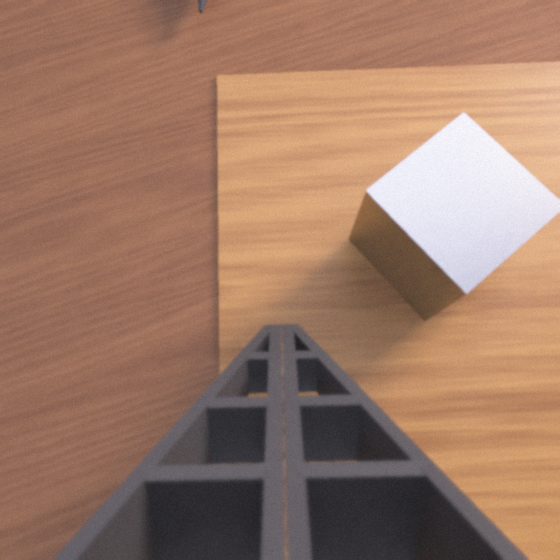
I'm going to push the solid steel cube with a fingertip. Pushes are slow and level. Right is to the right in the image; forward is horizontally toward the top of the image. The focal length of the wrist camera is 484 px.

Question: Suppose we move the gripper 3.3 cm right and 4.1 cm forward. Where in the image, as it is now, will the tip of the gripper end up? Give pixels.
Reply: (385, 205)

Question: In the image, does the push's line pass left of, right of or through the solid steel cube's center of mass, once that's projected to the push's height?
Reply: Left of it

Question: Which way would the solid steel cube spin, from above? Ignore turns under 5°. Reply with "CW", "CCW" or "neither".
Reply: CW

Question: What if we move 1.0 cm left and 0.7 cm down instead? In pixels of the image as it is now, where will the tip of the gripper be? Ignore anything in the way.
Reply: (248, 336)

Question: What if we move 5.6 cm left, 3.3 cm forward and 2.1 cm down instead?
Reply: (125, 253)

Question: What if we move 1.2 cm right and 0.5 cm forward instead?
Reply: (322, 315)

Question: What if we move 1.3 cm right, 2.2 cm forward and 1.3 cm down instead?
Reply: (319, 276)

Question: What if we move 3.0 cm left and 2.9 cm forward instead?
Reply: (185, 242)

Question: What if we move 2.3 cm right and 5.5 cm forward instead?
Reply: (350, 168)
